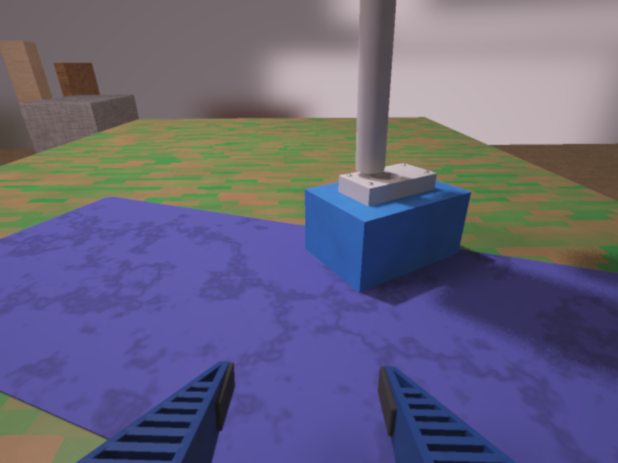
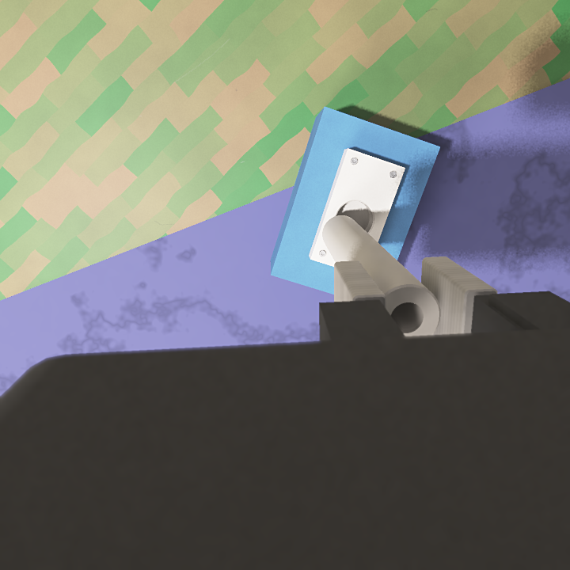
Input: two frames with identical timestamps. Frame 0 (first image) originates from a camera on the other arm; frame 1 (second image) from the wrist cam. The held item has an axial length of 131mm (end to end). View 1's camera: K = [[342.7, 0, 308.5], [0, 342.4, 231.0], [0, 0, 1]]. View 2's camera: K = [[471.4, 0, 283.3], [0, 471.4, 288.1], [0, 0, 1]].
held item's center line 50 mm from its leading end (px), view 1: (373, 96)
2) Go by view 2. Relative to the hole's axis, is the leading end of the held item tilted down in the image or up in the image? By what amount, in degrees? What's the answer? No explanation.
up, 4°
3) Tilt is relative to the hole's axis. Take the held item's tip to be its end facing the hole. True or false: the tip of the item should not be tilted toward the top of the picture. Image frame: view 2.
True
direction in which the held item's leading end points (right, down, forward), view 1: [0.04, 0.87, 0.49]
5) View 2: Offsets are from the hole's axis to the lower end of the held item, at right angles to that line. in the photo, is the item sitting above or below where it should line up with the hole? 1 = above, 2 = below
2
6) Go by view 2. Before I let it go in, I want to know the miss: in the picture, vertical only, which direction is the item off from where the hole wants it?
Down
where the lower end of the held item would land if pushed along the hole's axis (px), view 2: (339, 232)
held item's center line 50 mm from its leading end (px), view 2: (357, 254)
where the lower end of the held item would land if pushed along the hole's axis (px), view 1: (369, 175)
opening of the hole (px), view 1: (385, 175)
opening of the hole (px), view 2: (354, 220)
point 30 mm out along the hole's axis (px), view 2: (365, 225)
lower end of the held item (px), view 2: (340, 233)
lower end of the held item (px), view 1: (370, 168)
